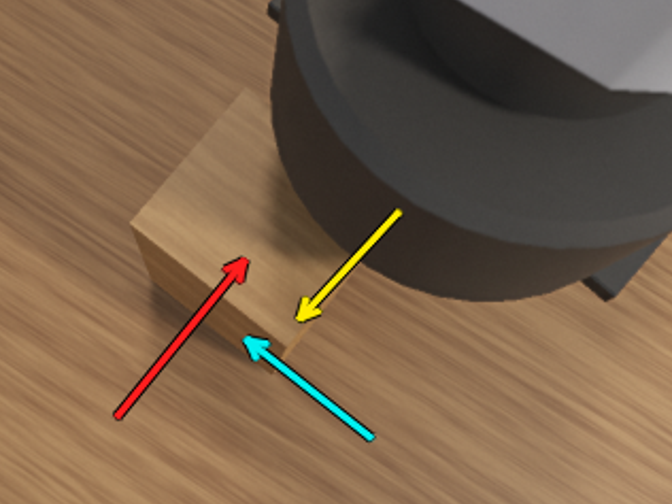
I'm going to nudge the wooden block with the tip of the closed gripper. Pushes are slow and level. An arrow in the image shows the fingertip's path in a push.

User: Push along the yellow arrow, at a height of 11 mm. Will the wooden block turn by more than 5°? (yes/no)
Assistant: yes
